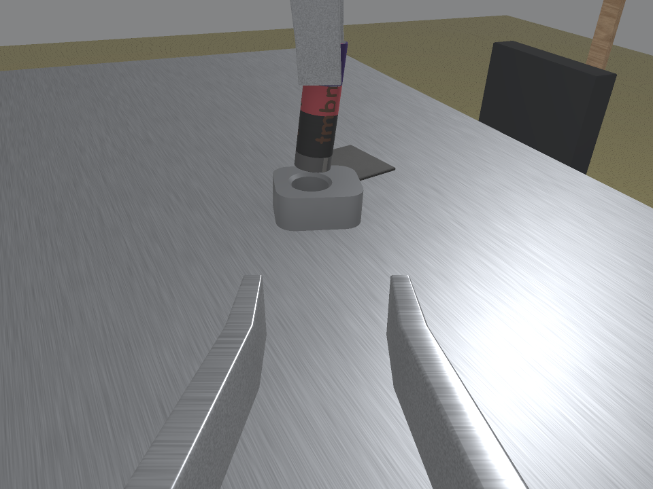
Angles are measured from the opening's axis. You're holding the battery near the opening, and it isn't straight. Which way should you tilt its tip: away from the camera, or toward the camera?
away

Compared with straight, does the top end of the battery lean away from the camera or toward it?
away

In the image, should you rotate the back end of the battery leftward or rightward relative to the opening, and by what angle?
Leftward, 5°

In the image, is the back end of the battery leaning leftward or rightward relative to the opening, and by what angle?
Rightward, 5°

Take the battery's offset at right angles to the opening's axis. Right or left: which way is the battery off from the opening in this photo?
It's off to the right.
